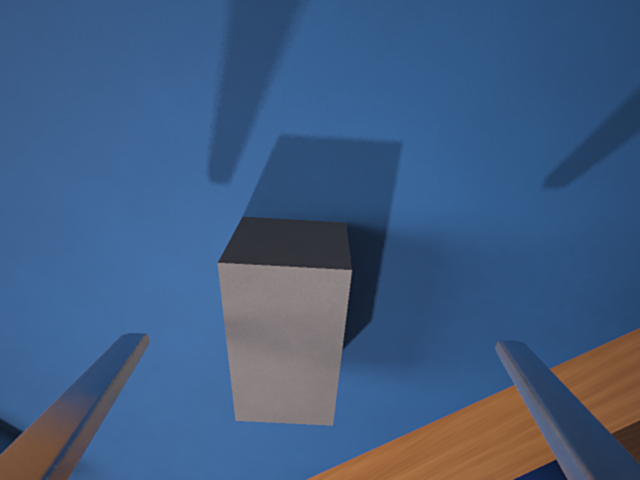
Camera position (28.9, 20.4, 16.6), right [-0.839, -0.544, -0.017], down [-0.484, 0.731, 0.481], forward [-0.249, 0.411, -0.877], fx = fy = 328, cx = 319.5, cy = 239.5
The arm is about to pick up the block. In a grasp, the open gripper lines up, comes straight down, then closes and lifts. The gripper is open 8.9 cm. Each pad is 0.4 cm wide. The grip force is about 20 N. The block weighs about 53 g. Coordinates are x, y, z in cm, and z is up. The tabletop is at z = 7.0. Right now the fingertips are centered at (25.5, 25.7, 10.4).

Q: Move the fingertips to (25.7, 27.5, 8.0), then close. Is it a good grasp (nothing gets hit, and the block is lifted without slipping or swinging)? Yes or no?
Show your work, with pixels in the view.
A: Open fingertips: (157, 314) and (418, 319)
Their height above the table: 1.0 cm
Way in: clear.
The fingers overlap it by 1.7 cm from their tips.
Width at the pads: 3.3 cm
Once gripped, the pads press on it head-on.
Weight: about 53 g
Center of mass: (289, 324), 0.0 cm horizontally from the middle of where it's gripped
The pads can hold that.
Answer: Yes

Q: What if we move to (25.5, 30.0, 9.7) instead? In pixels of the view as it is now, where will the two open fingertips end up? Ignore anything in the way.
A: (116, 400) and (386, 406)
